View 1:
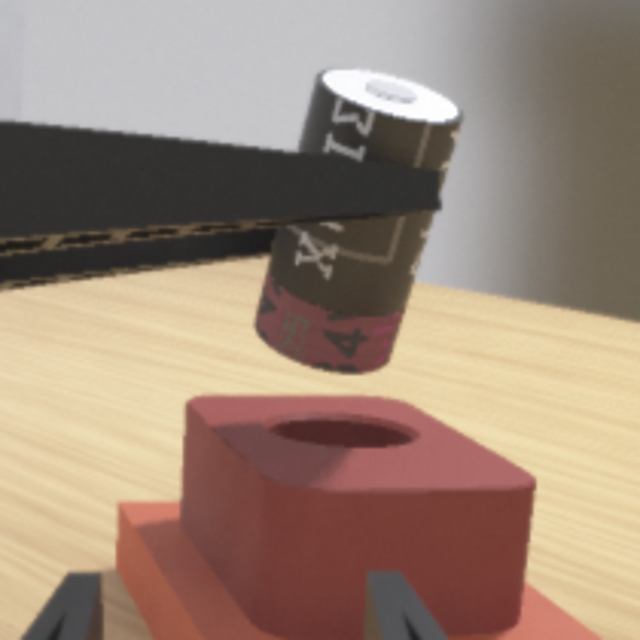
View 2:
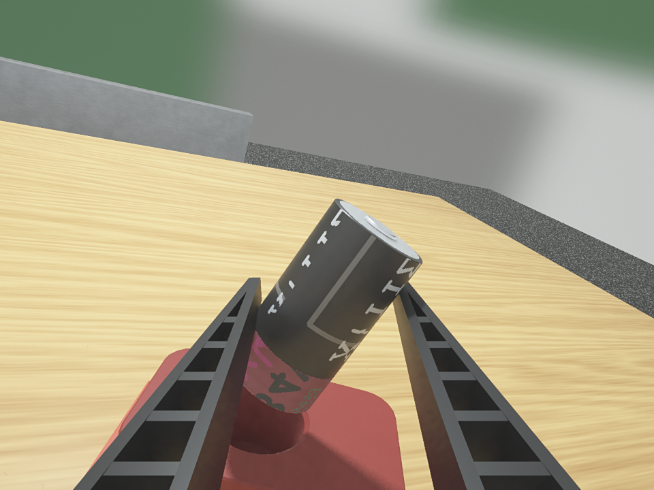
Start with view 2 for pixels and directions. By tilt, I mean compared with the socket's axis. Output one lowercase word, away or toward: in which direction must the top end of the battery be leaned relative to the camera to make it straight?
toward

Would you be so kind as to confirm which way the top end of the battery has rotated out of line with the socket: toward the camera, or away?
Away

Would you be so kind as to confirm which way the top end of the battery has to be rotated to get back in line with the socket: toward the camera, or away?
Toward

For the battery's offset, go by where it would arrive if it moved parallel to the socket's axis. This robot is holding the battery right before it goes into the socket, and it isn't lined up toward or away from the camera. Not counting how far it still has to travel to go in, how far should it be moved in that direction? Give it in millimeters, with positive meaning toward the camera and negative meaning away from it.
-6.4 mm

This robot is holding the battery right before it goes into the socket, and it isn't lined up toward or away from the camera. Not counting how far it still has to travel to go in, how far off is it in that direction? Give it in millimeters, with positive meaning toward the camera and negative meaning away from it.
+6.4 mm

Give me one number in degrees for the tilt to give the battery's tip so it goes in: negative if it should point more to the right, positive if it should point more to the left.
-20°
